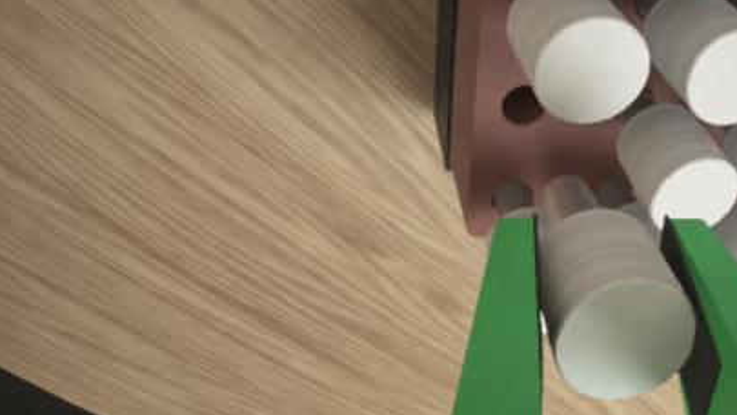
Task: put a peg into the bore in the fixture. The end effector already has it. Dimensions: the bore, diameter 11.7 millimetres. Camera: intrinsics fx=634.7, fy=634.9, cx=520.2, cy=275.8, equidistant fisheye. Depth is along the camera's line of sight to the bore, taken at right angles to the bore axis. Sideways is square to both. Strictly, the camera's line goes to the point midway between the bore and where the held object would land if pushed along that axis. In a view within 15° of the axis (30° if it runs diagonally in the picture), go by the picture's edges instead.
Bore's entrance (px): (524, 105)
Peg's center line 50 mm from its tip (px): (619, 325)
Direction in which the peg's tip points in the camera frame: [-0.10, -0.51, 0.86]
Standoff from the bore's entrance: 32.9 mm
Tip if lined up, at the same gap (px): (558, 182)
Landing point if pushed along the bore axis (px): (531, 117)
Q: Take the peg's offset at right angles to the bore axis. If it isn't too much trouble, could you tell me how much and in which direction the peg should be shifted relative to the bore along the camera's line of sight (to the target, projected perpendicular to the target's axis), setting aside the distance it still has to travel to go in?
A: 4.3 mm toward the camera
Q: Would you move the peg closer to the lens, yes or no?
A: Yes
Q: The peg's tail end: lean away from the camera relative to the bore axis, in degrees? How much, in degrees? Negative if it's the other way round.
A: -17
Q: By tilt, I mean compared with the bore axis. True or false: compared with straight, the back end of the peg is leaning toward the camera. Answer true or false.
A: true
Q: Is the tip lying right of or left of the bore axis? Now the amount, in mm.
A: Right, 0.3 mm
